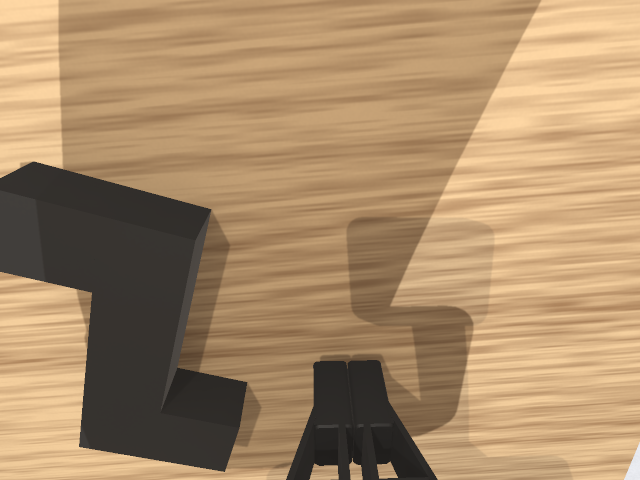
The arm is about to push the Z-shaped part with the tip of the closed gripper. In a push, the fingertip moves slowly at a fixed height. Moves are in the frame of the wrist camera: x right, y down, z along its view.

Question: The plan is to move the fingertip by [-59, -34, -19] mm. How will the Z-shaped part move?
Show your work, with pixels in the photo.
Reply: The push goes from [346, 378] to [128, 273].
In the photo, it goes mostly left.
The center of mass is at [141, 335].
The push's line passes above the center of mass.
Pushing left, above the center of mass, turns it counterclockwise.
Answer: It slides, and turns counterclockwise by about 30° (seen from above).
